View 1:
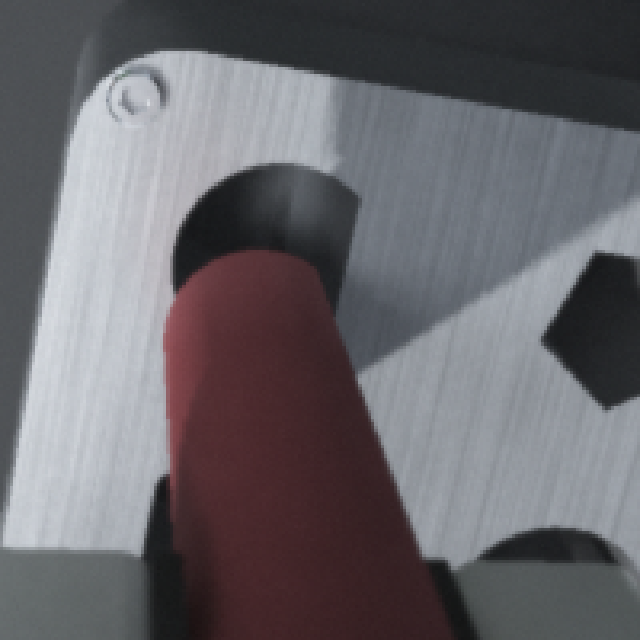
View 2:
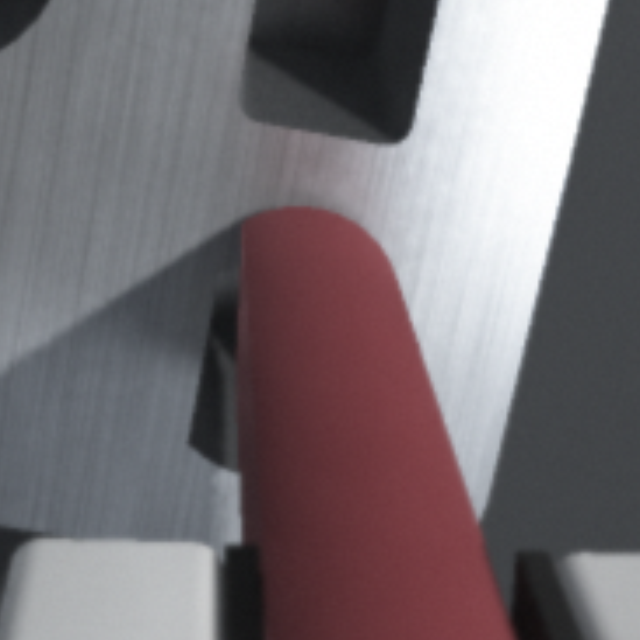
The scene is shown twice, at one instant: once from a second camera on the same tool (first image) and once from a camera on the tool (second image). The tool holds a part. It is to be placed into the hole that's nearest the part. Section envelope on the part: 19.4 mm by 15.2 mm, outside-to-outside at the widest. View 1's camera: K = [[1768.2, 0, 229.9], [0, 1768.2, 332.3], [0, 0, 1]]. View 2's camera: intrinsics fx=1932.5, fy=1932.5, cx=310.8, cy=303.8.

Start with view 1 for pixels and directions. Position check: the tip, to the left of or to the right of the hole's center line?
Left
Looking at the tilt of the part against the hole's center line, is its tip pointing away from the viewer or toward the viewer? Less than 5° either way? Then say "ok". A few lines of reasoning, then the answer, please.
Tip at (257,340)
50 mm back along its center line: (300,537)
If it were straight, that would be at (311,539)
The difference has a component of 5.4 px toward the viewer
At about 12.05 px/mm, that's 5.4 / 12.05 = 0.4 mm
Its back end leans asin(0.4 / 50) = 0° that way
Final answer: ok
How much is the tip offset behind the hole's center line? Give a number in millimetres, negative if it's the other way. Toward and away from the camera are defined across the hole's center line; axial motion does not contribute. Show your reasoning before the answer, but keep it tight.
View 1: tip at (257,340), hole at (278,268)
View 2: tip at (297,306), hole at (273,372)
Let g be the gap along the axis, d the offset away from view 1's camera, and s the offset to the right in view 1
s ≈ -4.2 mm
In view 1 it looks 6.3 mm out along the axis: 0.28 g + 0.96 d + 0.04 s = 6.3
In view 2 it looks -6.1 mm out along the axis: 0.32 g - 0.91 d + 0.24 s = -6.1
Solving: g = 1.8 mm, d = 6.2 mm
Final answer: 6.2
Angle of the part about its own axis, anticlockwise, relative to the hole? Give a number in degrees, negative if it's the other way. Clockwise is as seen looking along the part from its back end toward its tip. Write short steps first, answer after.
Across its tip, its midline runs from (183,338) to (331,343)
Matched to the hole, that would run from (184,328) to (329,353)
So it's rolled about 8° anticlockwise
Final answer: 8
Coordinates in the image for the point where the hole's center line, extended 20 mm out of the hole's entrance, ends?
(298,325)
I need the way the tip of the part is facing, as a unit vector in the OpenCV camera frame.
[-0.05, -0.29, 0.95]
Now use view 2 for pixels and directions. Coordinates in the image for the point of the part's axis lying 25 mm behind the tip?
(310,396)
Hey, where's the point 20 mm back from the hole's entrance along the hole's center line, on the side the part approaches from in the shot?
(277,447)
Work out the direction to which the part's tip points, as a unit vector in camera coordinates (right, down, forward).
[-0.05, -0.29, 0.95]
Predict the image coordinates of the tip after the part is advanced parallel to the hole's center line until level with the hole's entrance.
(297,300)
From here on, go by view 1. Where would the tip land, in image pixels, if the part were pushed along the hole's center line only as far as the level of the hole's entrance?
(256,335)
